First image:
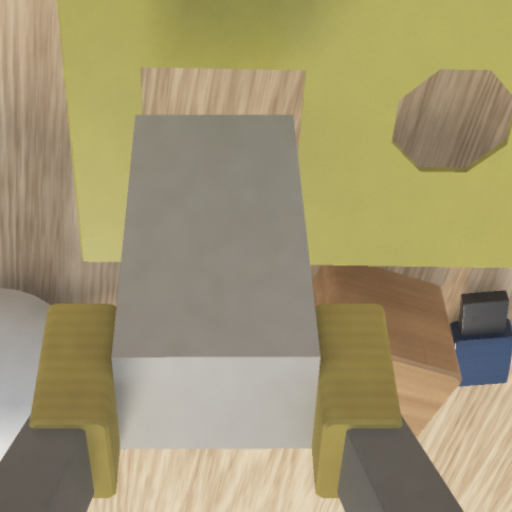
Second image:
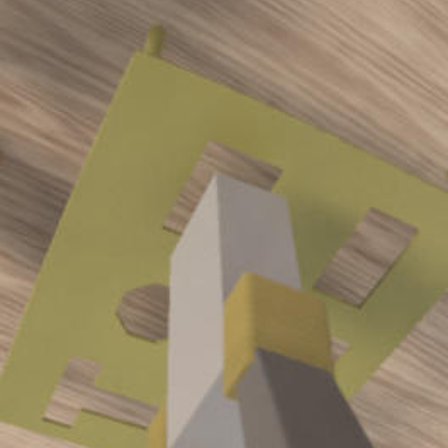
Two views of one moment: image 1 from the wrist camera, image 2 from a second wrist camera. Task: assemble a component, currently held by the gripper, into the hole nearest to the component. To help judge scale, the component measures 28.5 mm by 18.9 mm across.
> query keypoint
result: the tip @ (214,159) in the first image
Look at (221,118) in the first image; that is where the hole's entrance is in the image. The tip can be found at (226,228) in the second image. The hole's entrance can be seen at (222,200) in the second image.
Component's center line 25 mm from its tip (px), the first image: (214,241)
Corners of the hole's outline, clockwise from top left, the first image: (140,67), (306,70), (297,166), (143,164)
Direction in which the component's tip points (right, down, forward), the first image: [0.00, -0.71, 0.71]
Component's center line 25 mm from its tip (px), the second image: (230,292)
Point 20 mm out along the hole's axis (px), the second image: (222,244)
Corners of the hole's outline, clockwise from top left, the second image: (210,138), (286,171), (232,255), (161,228)
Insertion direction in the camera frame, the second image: [-0.01, -0.74, 0.67]
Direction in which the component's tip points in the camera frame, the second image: [-0.04, -0.75, 0.65]
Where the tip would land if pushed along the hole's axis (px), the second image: (226,196)
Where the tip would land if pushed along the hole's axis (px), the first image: (214,116)

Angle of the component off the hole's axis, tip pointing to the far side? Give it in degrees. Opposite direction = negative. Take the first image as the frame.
+2.2

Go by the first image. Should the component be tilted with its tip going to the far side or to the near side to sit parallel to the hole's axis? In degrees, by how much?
Near side, 2.2°

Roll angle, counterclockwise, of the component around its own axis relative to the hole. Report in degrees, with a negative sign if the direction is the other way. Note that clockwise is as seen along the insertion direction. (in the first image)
+1.2

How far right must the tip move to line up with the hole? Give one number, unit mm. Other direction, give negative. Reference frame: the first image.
+1.5

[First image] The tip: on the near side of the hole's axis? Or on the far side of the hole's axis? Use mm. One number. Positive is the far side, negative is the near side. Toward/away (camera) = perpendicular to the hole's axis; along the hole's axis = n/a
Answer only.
-0.6

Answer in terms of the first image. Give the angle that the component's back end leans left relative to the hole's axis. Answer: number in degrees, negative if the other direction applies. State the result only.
-0.2

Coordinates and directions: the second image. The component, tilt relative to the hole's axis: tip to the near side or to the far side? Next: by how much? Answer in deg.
Near side, 1.1°
